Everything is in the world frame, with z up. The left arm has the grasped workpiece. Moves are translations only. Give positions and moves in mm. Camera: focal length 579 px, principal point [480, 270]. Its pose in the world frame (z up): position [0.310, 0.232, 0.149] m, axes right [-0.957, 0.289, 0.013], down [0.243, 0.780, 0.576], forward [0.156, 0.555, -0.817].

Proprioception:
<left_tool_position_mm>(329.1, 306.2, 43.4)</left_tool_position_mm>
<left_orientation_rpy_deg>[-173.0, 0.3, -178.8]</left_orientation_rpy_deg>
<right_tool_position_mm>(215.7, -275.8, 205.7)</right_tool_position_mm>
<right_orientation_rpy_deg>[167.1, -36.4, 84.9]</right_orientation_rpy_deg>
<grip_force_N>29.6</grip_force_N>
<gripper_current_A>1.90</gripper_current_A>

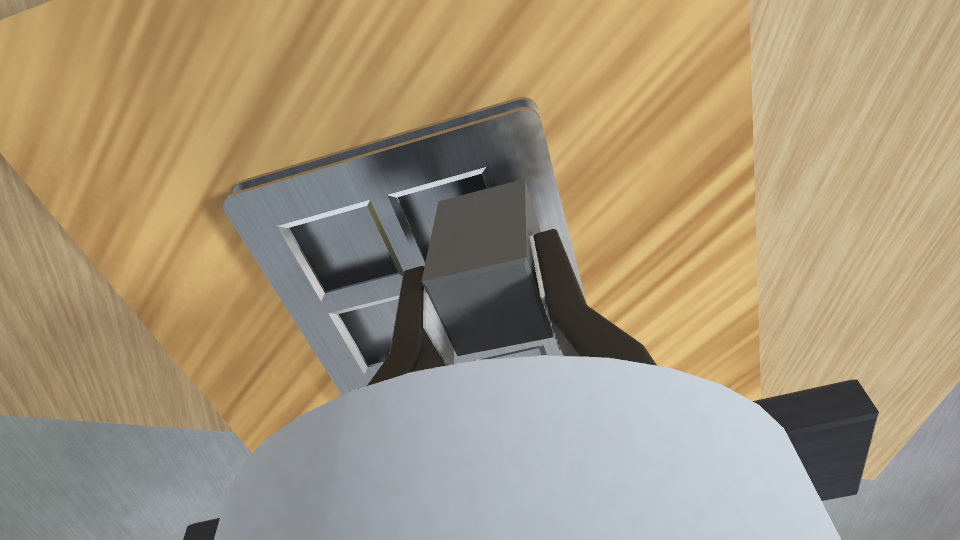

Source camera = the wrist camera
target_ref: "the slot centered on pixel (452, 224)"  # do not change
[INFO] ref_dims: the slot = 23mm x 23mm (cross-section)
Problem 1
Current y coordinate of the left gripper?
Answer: 306.2 mm
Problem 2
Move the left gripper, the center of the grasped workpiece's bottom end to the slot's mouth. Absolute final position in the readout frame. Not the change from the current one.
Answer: (340.4, 305.9, 37.9)
